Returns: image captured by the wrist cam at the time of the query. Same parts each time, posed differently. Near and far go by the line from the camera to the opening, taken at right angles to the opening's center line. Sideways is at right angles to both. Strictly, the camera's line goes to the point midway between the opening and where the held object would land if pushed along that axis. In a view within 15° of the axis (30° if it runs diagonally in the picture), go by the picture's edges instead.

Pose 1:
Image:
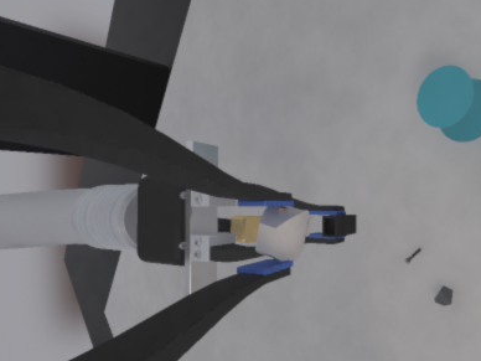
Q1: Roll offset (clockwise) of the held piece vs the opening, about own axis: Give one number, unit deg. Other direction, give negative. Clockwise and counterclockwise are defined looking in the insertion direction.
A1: 15
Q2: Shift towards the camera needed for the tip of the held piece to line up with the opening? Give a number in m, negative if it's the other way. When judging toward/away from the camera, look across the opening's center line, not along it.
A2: 0.0030
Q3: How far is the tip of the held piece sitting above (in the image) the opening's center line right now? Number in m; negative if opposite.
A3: 0.0026
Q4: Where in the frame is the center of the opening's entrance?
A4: (329, 226)

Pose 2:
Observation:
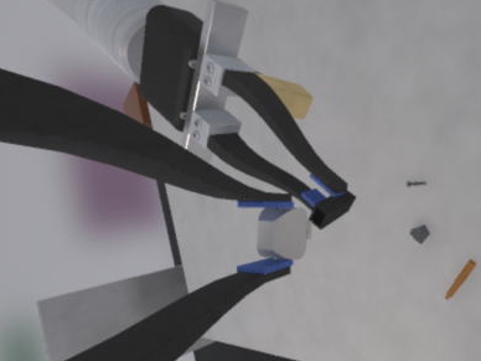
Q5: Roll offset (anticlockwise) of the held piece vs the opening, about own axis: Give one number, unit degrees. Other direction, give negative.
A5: 35
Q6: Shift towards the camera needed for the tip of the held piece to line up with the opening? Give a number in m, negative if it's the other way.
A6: 0.0015
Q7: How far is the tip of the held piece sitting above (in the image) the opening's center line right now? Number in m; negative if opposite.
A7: -0.0021
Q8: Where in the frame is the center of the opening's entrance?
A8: (318, 217)

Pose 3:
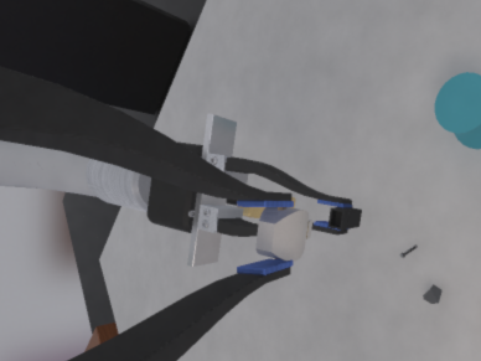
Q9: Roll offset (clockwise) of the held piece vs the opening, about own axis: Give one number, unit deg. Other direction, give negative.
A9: 0
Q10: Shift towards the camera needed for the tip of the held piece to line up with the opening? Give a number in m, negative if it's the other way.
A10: 0.0038
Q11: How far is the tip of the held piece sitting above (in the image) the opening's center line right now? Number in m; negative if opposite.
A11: -0.0031
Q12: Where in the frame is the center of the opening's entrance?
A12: (336, 218)

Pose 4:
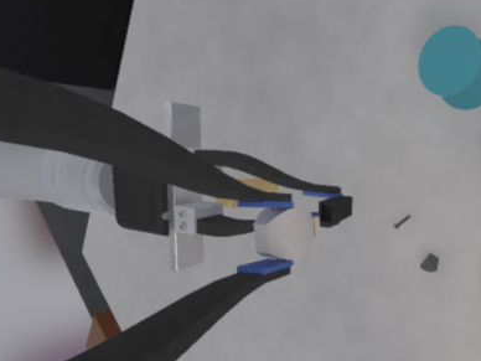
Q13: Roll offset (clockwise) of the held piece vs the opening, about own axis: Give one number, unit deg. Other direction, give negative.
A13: -7
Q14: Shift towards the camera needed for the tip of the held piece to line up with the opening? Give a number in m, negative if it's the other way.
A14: 0.0021
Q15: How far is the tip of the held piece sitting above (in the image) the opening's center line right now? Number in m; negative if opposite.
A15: -0.0029
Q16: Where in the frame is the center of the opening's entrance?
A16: (326, 213)

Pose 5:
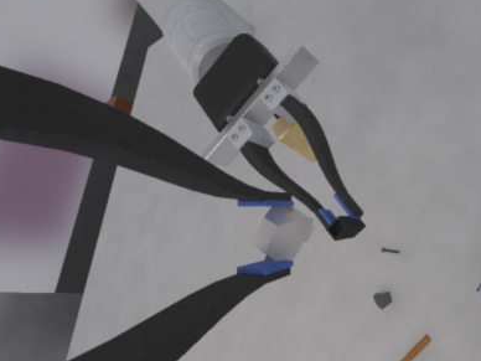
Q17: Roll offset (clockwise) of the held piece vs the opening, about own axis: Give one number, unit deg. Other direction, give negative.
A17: -19
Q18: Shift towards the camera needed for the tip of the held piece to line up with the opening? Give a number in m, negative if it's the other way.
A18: 0.0021
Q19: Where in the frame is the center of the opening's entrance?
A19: (336, 228)

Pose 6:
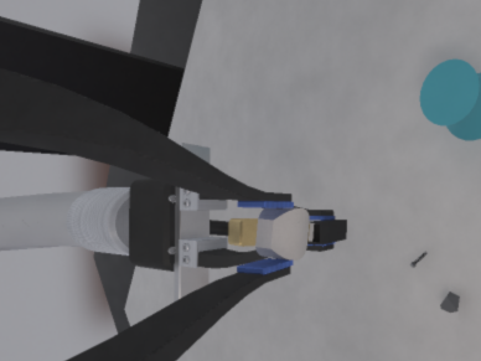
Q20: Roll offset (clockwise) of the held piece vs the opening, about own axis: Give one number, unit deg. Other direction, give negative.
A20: 3
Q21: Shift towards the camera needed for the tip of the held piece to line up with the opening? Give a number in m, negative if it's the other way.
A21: -0.0002
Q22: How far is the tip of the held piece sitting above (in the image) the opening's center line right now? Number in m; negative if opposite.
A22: 0.0013
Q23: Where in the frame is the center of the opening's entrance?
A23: (314, 233)

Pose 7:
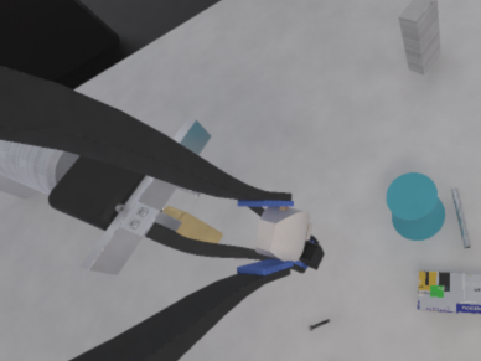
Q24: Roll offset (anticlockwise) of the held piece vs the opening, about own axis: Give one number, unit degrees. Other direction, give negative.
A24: 7
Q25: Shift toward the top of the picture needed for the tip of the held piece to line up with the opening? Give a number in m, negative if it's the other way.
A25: -0.0058
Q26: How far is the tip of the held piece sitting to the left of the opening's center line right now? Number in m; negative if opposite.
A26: -0.0017
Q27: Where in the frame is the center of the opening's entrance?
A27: (308, 251)

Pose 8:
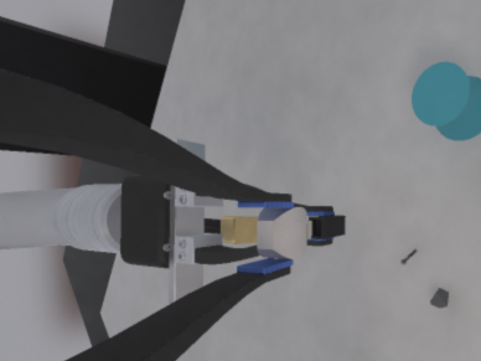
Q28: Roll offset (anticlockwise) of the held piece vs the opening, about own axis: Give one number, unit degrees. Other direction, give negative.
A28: 0
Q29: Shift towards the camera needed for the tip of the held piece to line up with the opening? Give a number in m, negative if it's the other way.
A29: 0.0000
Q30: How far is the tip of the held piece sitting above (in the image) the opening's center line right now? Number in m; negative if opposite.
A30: 0.0000
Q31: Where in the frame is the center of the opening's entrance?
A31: (315, 228)
